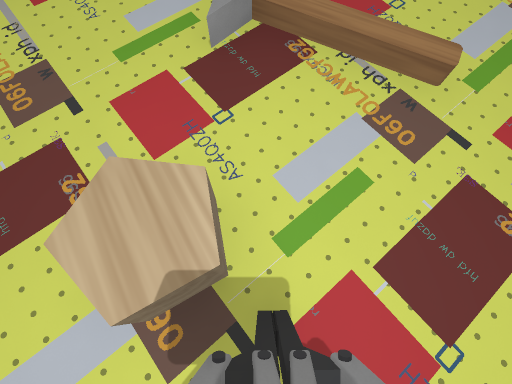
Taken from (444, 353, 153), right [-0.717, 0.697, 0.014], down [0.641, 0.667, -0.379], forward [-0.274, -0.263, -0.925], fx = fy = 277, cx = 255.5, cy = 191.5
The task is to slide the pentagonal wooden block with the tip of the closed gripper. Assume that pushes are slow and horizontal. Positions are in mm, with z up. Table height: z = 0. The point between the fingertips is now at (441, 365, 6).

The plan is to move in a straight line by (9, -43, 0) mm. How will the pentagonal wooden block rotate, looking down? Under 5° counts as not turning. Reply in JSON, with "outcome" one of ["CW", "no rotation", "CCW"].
{"outcome": "no rotation"}

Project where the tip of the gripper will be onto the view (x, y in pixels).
(199, 268)

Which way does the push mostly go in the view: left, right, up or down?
left

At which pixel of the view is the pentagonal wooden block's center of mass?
(154, 237)
